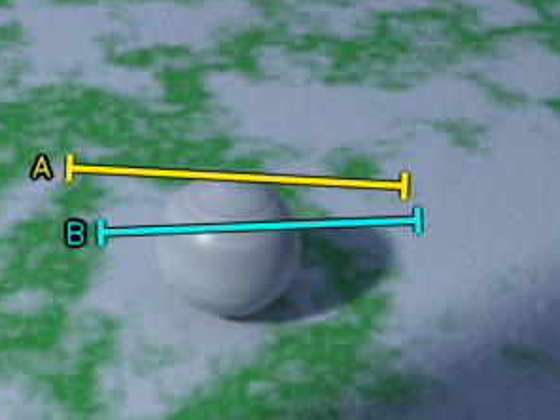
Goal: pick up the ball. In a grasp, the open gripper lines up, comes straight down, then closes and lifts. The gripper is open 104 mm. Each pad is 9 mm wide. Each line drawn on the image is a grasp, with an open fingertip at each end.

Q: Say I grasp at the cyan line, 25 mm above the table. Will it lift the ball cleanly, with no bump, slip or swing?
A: Yes
